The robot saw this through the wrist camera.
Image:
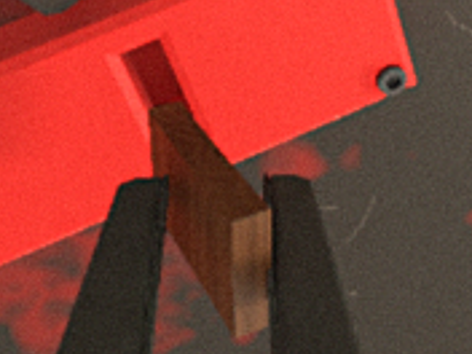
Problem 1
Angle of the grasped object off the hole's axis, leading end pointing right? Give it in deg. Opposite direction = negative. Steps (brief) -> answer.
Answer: Leading end at (166, 154)
30 mm back along its center line: (237, 254)
If it were straight, that would be at (193, 276)
The difference has a component of 47.9 px right
At about 6.9 px/mm, that's 47.9 / 6.9 = 6.9 mm
Its back end leans asin(6.9 / 30) = 13° that way, so its leading end points left
Answer: -13

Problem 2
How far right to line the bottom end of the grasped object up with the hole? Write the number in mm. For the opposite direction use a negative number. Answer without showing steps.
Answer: 1.4

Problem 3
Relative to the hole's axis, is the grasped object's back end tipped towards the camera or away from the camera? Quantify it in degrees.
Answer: Towards, 2 deg

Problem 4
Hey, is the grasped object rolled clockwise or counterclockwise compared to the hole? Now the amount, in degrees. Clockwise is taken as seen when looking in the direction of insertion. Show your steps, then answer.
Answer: Across its leading end, its midline runs from (150, 159) to (182, 150)
Matched to the hole, that would run from (151, 163) to (181, 145)
So it's rolled about 19° clockwise
Answer: Clockwise, 19 deg

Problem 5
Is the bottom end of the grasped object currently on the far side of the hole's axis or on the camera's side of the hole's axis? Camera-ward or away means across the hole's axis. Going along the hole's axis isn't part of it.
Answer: Far side

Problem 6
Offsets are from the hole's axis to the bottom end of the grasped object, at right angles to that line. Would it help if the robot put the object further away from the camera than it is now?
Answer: No

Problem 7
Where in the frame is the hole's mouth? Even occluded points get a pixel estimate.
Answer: (161, 97)

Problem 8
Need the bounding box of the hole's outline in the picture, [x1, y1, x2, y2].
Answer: [118, 42, 201, 149]

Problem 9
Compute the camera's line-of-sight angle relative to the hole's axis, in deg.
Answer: 33 deg

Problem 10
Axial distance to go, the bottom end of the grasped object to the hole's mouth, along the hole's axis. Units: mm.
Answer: 13.0 mm

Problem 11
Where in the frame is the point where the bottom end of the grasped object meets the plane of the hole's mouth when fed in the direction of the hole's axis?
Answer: (157, 115)
